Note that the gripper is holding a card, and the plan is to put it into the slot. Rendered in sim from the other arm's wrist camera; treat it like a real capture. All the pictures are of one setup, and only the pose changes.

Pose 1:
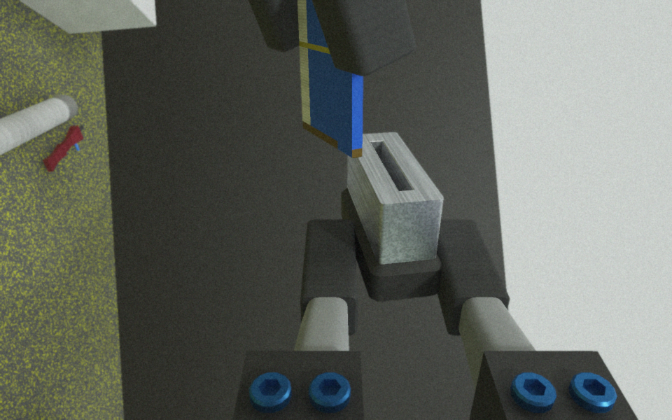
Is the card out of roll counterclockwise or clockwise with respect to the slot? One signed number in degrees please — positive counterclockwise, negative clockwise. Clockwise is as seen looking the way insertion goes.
+16
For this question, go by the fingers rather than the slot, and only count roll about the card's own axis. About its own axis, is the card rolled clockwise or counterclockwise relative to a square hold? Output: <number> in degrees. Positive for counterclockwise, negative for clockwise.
0
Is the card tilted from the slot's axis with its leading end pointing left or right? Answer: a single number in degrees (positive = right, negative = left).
+1
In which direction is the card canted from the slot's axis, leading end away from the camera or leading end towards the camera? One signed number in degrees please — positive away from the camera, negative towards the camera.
-6
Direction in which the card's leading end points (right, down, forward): [0.01, 0.91, 0.41]

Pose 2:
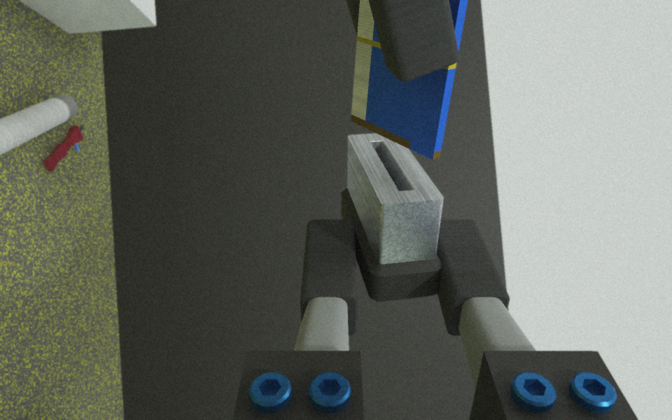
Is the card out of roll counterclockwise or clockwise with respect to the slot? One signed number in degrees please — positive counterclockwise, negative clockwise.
+30
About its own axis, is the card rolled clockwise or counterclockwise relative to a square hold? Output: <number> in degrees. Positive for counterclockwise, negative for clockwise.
+30
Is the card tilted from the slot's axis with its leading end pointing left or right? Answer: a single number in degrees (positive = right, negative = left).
-3
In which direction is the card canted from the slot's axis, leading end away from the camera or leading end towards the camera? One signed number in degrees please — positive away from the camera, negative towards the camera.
0
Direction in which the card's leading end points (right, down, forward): [-0.05, 0.85, 0.52]

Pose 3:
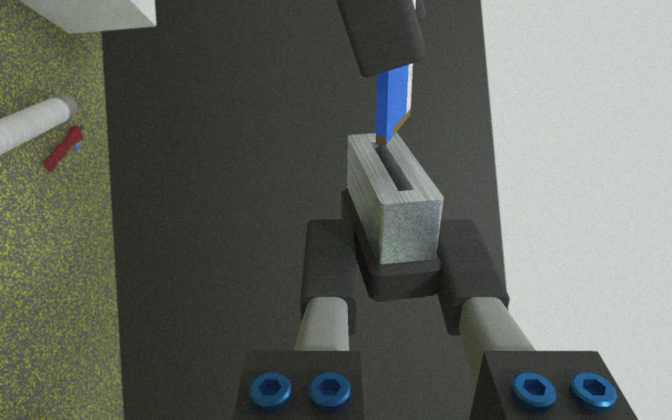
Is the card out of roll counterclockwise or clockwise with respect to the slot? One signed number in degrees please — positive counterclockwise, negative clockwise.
-28
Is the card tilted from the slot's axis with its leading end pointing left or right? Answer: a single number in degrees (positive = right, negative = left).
+1
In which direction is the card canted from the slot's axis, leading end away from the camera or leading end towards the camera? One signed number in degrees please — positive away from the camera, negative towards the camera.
-6
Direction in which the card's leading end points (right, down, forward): [0.01, 0.91, 0.42]

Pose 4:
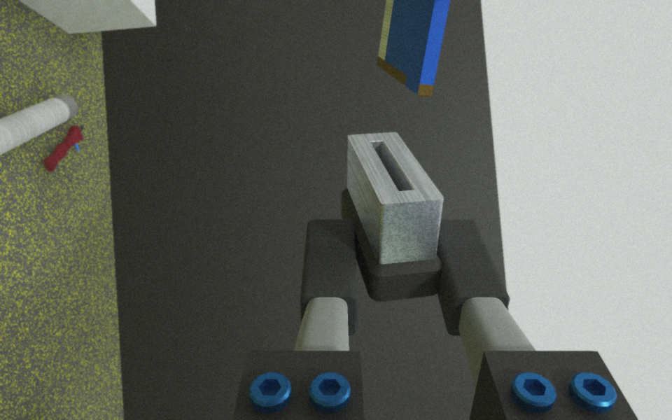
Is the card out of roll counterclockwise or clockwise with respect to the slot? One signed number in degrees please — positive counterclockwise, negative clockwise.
0
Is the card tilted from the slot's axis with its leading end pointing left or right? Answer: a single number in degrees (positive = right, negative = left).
-6
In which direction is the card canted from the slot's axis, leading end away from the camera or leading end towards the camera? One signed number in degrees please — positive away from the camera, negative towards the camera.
-6
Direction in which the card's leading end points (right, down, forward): [-0.11, 0.90, 0.42]

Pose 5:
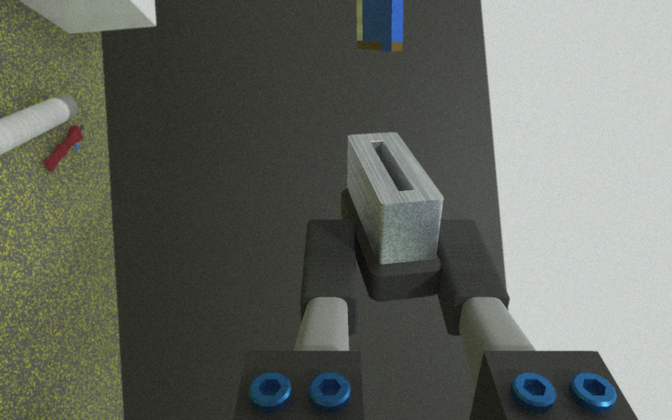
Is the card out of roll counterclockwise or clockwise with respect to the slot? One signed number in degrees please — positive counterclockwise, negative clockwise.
+3
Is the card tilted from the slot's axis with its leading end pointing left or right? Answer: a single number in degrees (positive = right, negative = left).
+3
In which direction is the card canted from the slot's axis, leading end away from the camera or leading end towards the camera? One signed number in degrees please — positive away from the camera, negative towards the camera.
-11
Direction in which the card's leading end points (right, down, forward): [0.03, 0.94, 0.34]

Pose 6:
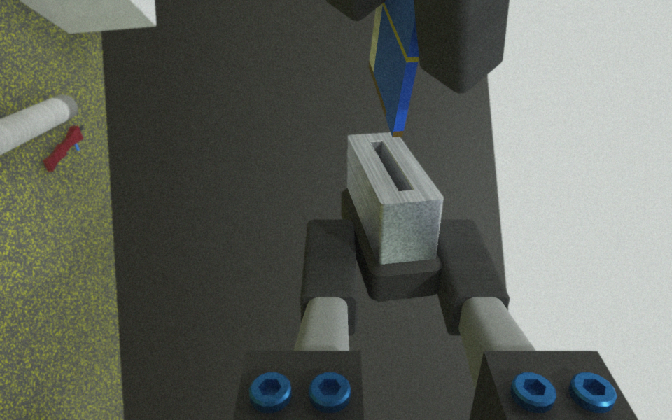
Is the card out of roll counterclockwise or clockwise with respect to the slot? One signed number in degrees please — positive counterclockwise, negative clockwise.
0
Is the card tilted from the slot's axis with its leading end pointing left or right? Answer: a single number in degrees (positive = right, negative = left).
-5
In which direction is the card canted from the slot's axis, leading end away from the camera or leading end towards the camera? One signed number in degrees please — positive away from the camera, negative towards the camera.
+20
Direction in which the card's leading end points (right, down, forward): [-0.06, 0.63, 0.77]

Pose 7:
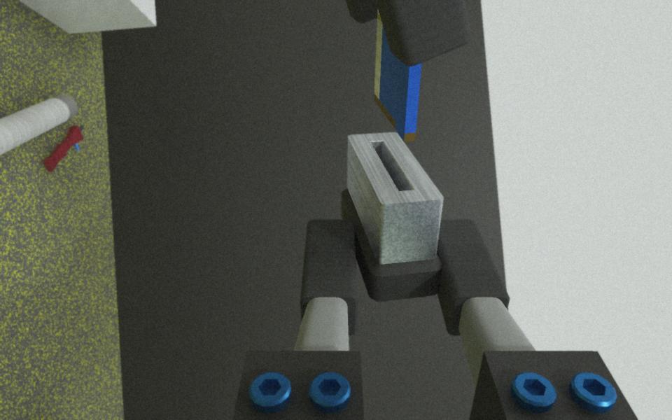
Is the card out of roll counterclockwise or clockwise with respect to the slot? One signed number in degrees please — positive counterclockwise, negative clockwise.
0
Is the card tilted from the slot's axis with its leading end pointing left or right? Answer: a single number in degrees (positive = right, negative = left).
0
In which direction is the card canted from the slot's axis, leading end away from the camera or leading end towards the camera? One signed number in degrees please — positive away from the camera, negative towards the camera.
0
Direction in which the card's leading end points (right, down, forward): [0.00, 0.86, 0.51]

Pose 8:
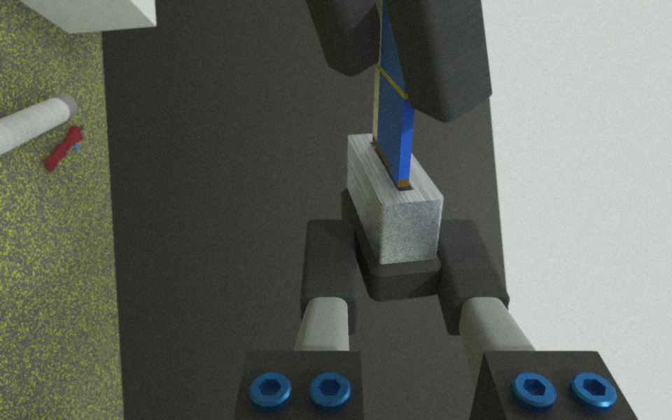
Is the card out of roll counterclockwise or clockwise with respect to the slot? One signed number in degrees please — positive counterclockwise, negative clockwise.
-1
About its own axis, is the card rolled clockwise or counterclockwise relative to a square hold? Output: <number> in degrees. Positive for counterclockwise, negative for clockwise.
-21
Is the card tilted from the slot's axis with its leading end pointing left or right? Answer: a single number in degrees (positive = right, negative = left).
0
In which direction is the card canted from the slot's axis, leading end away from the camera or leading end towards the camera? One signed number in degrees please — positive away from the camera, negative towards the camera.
-1
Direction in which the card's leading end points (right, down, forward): [0.00, 0.87, 0.50]
